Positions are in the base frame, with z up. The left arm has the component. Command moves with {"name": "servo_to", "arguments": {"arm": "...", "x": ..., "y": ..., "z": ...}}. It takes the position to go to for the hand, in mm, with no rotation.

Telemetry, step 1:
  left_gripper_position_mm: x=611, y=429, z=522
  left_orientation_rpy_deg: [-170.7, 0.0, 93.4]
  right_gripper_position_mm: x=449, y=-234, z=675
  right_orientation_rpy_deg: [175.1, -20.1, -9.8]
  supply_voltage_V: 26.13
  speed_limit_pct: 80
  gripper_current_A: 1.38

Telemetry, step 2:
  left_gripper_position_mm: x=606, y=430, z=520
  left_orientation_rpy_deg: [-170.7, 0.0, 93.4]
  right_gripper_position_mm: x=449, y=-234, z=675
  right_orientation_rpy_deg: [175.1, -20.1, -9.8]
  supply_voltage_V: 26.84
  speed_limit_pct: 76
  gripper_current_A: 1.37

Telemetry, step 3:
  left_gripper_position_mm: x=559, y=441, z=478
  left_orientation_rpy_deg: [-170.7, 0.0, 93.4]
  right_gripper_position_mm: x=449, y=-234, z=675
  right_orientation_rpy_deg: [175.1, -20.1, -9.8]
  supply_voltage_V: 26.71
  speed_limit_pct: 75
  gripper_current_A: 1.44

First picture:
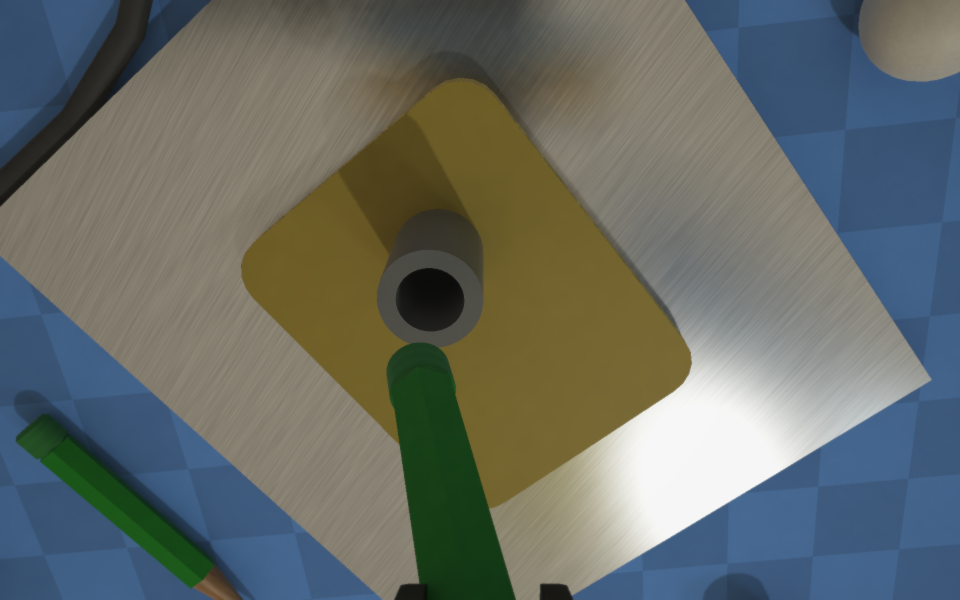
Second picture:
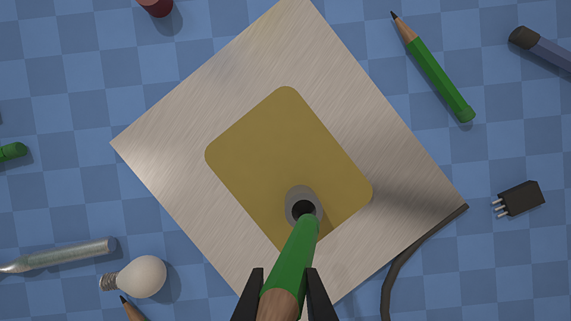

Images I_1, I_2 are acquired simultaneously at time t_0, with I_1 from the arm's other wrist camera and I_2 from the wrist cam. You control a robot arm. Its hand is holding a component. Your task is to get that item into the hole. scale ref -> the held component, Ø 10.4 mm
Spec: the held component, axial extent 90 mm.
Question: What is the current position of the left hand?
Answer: x=559, y=441, z=478
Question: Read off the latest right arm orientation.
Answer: [175.1, -20.1, -9.8]
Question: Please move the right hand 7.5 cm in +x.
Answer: {"name": "servo_to", "arguments": {"arm": "right", "x": 524, "y": -234, "z": 675}}
